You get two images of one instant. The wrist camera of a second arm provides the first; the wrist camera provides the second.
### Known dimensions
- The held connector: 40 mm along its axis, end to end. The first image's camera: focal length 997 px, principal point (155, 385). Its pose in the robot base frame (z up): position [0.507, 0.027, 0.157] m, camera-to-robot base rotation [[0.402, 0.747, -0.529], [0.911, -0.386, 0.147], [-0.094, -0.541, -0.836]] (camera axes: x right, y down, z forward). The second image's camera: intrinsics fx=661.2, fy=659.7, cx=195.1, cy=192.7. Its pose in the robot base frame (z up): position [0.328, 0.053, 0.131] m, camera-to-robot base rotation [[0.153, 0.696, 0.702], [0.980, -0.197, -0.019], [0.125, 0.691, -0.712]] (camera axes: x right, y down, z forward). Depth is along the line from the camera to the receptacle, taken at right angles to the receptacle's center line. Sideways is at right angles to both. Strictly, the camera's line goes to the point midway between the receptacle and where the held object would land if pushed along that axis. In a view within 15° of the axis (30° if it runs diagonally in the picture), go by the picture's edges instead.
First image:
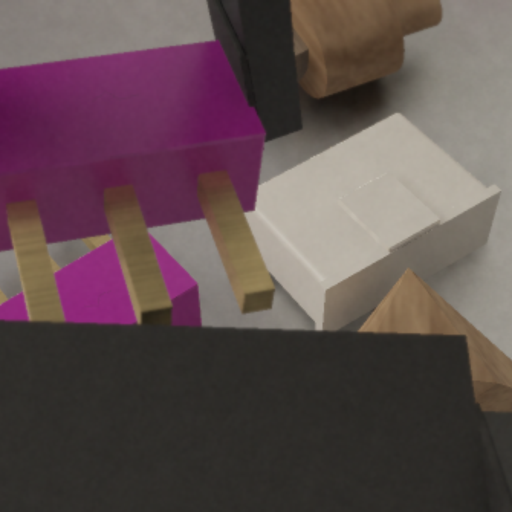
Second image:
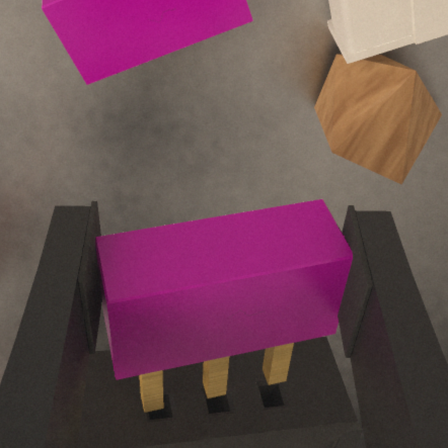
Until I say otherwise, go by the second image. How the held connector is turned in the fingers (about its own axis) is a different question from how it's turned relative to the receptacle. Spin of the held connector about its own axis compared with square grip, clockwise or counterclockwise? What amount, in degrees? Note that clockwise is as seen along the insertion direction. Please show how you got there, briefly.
Across its leading end, its midline runs from (142, 403) to (282, 373)
Square in the fingers, that would run from (141, 387) to (286, 389)
So it's rolled about 15° counterclockwise
Final answer: Counterclockwise, 15°
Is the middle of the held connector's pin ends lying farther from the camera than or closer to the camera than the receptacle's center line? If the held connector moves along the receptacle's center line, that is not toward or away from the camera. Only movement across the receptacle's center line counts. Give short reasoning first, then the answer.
The second image: leading end at (214, 388), receptacle at (218, 399)
The first image: leading end at (156, 319), receptacle at (178, 359)
Let g be the gap along the axis, d the offset away from the second image's camera, and s the offset to the right in the second image
s ≈ -1.9 mm
In the second image it looks 1.1 mm out along the axis: 0.51 g + 0.86 d + 0.01 s = 1.1
In the first image it looks 4.4 mm out along the axis: 0.88 g - 0.33 d + 0.34 s = 4.4
Solving: g = 5.1 mm, d = -1.7 mm
Final answer: Closer
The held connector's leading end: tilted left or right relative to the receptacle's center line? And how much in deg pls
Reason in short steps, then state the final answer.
Leading end at (214, 388)
30 mm back along its center line: (220, 287)
If it were straight, that would be at (274, 307)
The difference has a component of 54.2 px left
At about 6.39 px/mm, that's 54.2 / 6.39 = 8.5 mm
Its back end leans asin(8.5 / 30) = 16° that way, so its leading end points right
Final answer: Right, 16°
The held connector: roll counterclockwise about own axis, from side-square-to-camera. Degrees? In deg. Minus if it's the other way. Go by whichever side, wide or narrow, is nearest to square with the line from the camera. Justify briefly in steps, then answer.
Across its leading end, its midline runs from (142, 403) to (282, 373)
Square to the camera, that would run from (142, 382) to (287, 394)
So it's rolled about 19° counterclockwise
Final answer: +19
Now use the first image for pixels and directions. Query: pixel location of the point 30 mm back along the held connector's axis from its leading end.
(101, 144)
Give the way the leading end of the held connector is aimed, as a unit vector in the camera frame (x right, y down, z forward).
[0.24, 0.79, -0.56]
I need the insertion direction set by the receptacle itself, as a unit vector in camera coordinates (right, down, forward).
[-0.02, 0.89, -0.45]
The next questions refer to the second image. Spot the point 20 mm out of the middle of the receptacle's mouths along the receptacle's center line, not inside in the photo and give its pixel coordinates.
(255, 352)
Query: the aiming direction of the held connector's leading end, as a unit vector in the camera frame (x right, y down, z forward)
[-0.02, 0.73, 0.68]
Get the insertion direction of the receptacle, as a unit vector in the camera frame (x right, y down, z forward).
[-0.30, 0.64, 0.71]
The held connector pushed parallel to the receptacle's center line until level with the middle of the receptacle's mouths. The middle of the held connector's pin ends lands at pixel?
(205, 399)
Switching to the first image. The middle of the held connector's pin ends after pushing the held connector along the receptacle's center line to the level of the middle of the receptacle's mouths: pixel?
(155, 359)
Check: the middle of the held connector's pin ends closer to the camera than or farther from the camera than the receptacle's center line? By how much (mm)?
Farther, 0.2 mm
